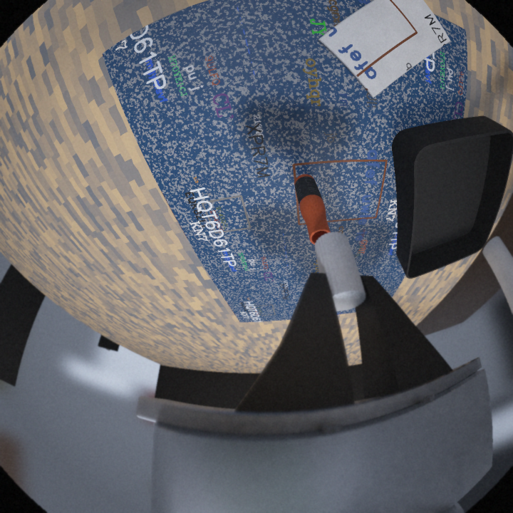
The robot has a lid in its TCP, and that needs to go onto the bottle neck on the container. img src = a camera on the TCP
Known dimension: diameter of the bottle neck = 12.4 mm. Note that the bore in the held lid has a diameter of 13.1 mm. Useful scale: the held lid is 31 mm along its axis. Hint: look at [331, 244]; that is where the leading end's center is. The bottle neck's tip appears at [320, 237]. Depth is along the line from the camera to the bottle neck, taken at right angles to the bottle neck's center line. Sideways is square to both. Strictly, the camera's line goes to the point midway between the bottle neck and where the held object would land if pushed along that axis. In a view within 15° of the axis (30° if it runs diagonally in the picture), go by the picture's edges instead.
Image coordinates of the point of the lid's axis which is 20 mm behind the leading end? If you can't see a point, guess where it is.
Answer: [340, 279]
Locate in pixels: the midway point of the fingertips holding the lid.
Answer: [339, 279]
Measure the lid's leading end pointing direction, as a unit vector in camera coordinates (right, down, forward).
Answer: [0.04, -0.76, 0.65]
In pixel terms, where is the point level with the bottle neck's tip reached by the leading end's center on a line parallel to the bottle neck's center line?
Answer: [326, 226]
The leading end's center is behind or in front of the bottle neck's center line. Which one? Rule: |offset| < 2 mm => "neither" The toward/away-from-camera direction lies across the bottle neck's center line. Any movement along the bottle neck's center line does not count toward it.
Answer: in front
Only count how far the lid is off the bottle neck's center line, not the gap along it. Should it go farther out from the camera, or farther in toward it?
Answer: Farther out from the camera, 7 mm.
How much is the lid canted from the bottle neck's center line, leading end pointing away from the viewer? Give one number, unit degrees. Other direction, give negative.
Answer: 0
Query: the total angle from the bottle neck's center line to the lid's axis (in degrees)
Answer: 0°
